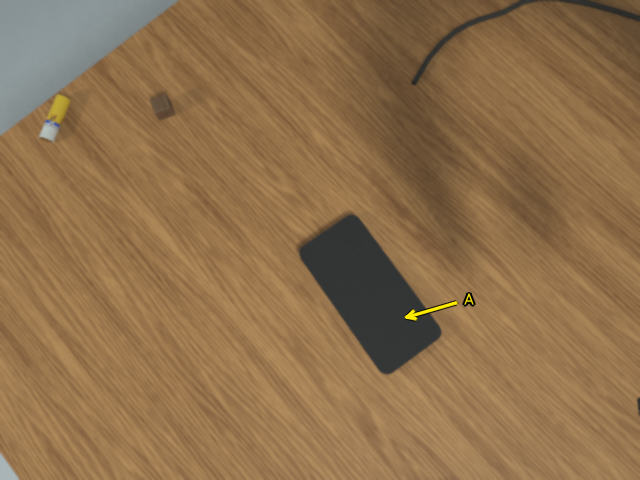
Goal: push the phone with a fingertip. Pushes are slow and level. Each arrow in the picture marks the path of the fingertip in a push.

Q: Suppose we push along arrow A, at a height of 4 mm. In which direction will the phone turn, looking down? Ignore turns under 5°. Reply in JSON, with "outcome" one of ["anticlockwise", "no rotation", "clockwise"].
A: {"outcome": "clockwise"}
